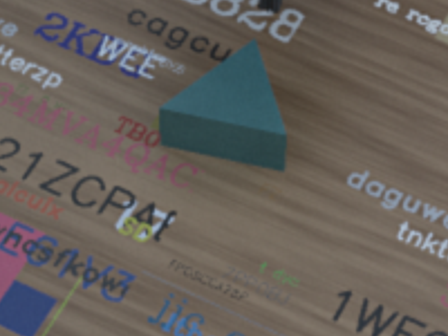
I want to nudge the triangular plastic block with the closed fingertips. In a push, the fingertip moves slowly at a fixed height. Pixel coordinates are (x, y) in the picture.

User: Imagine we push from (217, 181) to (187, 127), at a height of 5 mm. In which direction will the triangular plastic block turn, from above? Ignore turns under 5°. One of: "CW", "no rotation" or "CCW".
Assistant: CW

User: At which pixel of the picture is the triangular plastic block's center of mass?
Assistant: (233, 112)

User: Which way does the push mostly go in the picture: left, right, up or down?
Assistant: up
